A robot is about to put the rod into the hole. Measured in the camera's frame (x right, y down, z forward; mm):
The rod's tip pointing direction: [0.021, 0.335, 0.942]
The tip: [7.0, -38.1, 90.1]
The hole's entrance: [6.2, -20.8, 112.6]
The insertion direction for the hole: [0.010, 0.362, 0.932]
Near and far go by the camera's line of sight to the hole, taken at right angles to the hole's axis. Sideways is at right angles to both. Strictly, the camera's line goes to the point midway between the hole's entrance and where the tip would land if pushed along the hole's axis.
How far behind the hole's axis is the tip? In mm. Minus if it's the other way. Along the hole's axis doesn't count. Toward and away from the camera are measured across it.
8.0
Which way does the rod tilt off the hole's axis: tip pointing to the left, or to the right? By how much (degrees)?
0°
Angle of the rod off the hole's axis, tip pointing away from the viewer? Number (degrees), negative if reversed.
2
